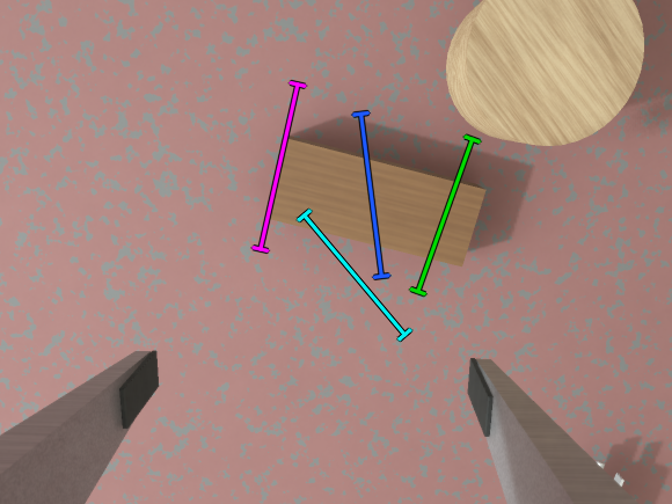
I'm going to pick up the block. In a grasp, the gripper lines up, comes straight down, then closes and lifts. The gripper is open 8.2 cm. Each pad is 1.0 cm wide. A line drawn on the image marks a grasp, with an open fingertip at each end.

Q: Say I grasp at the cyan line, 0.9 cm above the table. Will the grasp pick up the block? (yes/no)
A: no
